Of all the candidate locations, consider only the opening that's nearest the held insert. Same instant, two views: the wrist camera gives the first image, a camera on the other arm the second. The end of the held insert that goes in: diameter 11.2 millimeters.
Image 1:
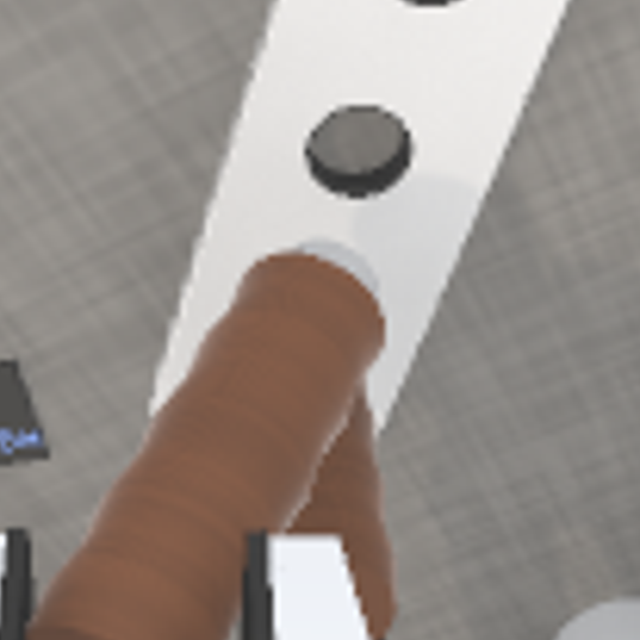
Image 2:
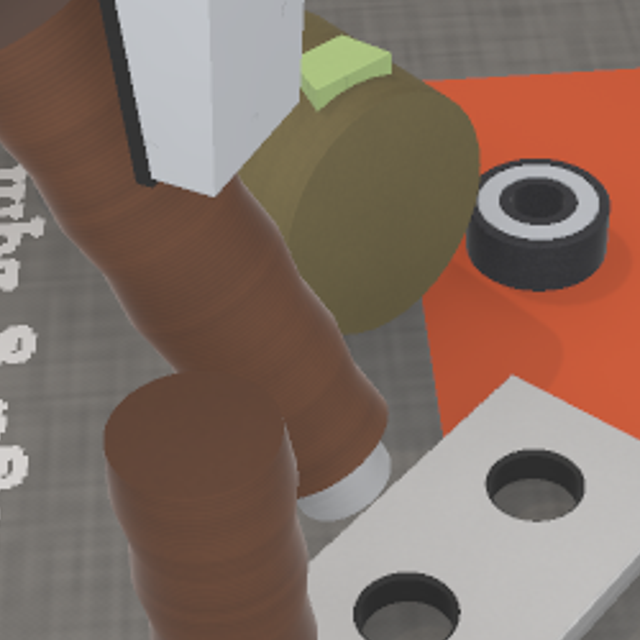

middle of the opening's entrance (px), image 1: x=359, y=152
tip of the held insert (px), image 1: x=332, y=279
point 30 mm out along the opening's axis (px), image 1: x=388, y=297
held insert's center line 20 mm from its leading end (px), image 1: x=263, y=400
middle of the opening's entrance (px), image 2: x=406, y=612
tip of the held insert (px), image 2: x=346, y=484
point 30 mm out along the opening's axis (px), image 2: x=398, y=430
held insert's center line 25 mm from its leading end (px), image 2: x=224, y=305
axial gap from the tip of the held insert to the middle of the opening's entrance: 23 mm
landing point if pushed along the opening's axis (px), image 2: x=358, y=617
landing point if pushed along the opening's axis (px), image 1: x=316, y=172

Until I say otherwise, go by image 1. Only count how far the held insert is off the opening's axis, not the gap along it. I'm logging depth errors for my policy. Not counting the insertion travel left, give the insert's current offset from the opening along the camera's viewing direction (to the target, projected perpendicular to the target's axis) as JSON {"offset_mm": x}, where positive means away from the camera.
{"offset_mm": 2}

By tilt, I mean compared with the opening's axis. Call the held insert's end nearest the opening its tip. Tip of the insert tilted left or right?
Right

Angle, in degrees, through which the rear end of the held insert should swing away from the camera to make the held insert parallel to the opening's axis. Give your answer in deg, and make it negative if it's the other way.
-0.6

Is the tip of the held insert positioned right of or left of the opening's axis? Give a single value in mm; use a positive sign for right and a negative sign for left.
-6

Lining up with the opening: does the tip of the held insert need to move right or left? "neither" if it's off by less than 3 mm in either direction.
right
